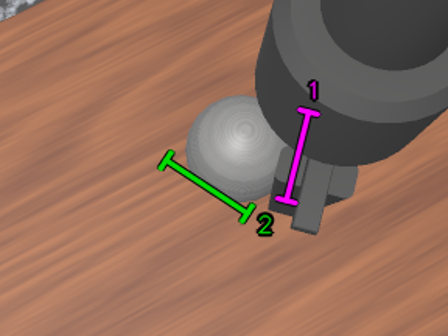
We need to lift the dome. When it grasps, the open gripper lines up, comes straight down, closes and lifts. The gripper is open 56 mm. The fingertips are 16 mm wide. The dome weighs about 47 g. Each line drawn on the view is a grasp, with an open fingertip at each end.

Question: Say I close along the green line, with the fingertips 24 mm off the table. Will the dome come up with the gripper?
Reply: No
